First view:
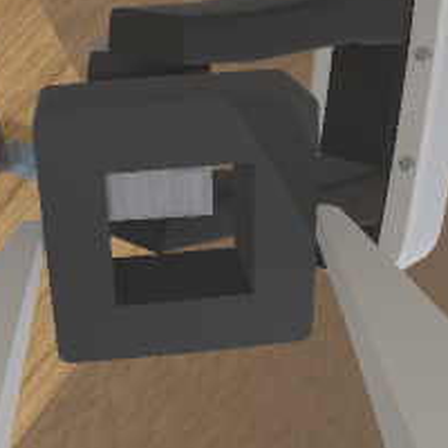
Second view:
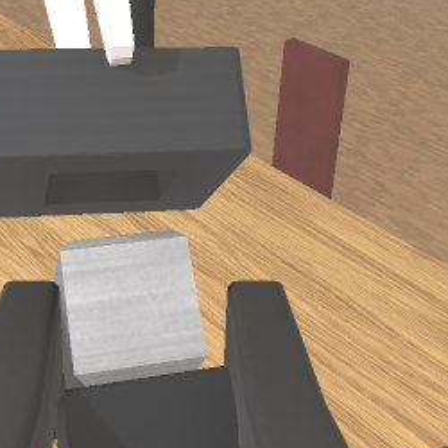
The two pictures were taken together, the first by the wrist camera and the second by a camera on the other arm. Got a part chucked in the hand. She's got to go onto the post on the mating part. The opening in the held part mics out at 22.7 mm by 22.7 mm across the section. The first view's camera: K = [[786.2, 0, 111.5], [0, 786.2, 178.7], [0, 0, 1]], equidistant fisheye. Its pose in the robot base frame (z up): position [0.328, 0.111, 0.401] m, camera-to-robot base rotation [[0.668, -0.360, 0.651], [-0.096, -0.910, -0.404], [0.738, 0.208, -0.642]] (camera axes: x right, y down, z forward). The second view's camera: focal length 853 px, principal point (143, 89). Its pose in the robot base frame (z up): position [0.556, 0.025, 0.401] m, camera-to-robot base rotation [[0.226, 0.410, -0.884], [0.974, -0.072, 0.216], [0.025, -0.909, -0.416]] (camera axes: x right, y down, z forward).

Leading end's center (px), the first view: (170, 194)
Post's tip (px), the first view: (156, 172)
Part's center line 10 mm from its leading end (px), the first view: (177, 216)
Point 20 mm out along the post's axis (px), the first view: (161, 220)
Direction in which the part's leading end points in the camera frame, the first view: [-0.04, -0.34, 0.94]
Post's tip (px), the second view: (115, 247)
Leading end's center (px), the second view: (108, 188)
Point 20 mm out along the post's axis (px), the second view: (100, 143)
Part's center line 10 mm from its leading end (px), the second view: (105, 135)
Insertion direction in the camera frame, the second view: [0.15, 0.91, -0.39]
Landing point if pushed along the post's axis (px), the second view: (116, 244)
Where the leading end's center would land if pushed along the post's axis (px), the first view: (167, 171)
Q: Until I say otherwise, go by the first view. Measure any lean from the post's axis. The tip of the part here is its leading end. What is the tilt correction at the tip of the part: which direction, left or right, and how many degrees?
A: Right, 3°
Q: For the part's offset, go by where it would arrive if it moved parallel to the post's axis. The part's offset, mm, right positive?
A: 2.1 mm
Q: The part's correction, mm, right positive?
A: -2.1 mm
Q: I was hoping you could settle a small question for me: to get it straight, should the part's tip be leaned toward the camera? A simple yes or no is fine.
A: Yes
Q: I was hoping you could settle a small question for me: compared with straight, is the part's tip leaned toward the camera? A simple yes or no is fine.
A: No
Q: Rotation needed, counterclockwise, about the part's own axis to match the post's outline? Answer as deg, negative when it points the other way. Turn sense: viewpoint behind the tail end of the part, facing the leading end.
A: 0
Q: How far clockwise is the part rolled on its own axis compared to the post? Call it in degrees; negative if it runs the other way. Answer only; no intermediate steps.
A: 0
